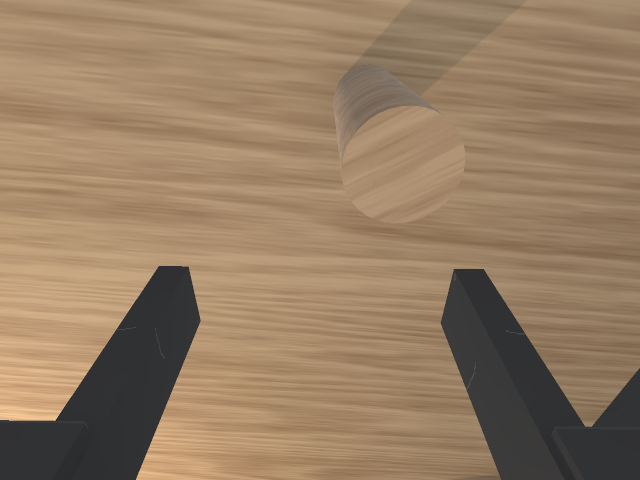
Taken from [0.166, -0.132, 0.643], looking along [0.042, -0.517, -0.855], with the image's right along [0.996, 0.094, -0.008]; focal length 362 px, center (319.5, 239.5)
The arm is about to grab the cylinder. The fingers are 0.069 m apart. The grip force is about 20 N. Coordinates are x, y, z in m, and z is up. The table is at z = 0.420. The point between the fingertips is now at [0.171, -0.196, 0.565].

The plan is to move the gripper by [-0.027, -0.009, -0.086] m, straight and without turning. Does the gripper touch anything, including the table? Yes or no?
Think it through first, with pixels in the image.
Path of the gripper's tip: [320, 291] to [265, 188]
Height above the table: 0.145 m to 0.058 m
After 0.034 m, a finger hits the cylinder at [395, 221].
Answer: Yes

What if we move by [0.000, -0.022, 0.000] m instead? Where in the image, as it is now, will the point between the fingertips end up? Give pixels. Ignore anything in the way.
[313, 347]

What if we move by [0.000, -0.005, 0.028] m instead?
[317, 391]

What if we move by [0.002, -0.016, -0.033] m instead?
[321, 269]

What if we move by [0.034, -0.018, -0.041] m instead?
[400, 267]
